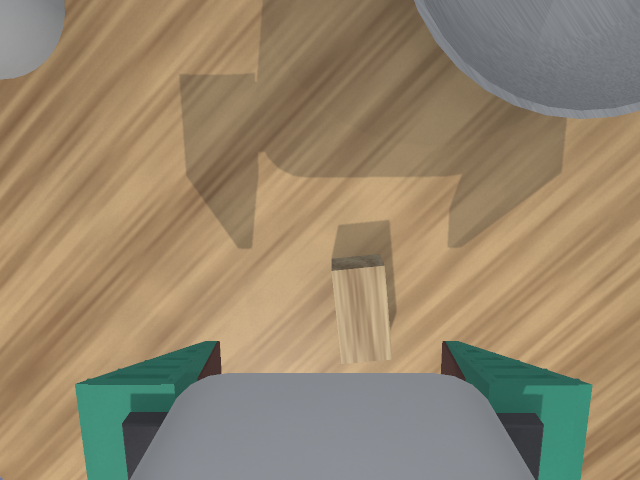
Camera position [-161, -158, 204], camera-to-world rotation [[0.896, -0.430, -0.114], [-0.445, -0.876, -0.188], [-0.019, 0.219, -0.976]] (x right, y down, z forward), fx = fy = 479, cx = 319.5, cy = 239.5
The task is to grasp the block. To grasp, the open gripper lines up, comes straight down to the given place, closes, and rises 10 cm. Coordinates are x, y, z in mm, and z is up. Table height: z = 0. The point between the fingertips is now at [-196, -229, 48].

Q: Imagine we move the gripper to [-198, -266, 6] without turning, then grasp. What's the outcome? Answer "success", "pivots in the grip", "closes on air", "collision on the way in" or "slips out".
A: closes on air

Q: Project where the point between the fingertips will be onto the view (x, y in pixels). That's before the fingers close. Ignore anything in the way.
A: [362, 386]

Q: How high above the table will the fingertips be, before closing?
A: 6 mm
